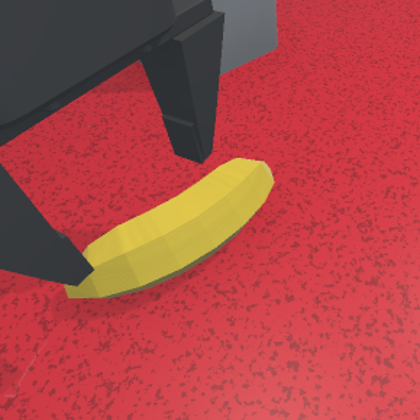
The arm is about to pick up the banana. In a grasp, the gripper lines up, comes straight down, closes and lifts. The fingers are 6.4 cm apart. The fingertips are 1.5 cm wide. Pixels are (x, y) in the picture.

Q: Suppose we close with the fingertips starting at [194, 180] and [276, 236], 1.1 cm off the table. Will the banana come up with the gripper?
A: Yes
